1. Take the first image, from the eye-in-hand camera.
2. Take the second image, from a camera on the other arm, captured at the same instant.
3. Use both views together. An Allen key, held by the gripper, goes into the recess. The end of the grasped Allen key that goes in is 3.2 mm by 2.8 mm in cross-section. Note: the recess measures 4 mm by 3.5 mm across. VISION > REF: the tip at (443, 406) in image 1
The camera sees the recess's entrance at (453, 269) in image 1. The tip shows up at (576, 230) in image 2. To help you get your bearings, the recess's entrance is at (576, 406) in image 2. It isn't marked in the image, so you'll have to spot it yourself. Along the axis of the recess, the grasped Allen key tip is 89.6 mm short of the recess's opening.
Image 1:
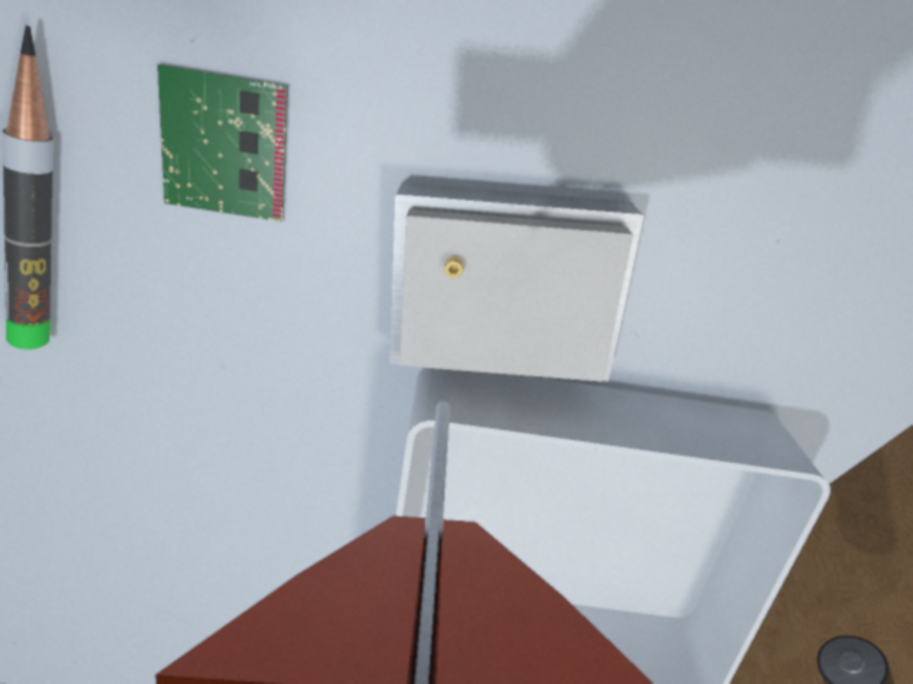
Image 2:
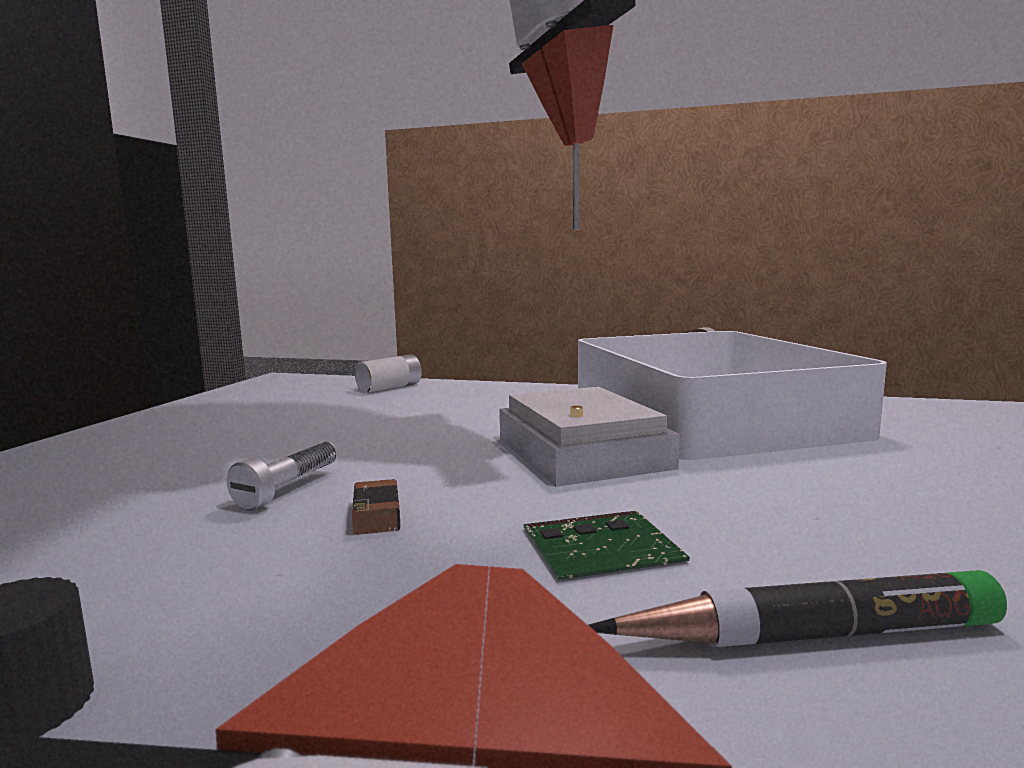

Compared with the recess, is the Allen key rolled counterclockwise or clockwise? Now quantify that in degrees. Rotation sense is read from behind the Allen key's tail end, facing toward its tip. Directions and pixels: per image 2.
Unclear from this view: probably between 13° clockwise and 26° counterclockwise. I'd look again from closer, or from another side.
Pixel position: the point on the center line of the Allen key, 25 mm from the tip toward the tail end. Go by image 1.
(437, 475)
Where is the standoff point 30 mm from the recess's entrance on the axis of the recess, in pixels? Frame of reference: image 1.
(450, 303)
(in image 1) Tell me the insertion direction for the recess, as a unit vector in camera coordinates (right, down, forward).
[0.02, -0.45, 0.89]
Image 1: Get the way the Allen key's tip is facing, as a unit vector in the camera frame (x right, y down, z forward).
[0.02, -0.45, 0.89]
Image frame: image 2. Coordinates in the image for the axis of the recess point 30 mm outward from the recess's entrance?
(576, 349)
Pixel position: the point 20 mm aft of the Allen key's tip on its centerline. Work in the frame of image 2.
(576, 187)
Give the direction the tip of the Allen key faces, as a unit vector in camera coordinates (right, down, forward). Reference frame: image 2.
[0.02, 0.98, 0.20]
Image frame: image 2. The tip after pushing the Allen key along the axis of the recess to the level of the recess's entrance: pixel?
(576, 406)
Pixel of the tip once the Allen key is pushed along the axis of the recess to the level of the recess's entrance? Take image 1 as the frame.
(454, 269)
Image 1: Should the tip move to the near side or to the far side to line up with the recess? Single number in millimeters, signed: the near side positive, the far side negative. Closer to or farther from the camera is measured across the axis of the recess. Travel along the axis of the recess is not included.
0
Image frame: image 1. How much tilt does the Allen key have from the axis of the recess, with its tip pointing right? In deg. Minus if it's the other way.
0
